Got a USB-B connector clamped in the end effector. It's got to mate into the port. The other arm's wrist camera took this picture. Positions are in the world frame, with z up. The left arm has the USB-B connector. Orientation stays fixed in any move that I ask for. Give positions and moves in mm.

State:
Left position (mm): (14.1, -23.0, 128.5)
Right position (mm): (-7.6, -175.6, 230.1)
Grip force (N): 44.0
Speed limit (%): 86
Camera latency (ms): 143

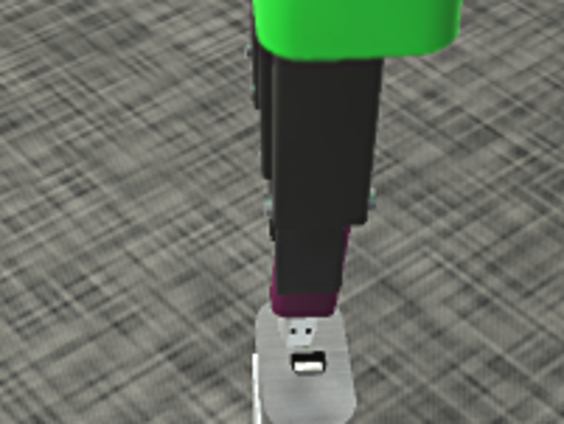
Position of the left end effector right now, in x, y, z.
(14.1, -23.0, 128.5)
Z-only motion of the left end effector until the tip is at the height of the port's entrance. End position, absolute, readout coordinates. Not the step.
(14.1, -23.0, 118.5)
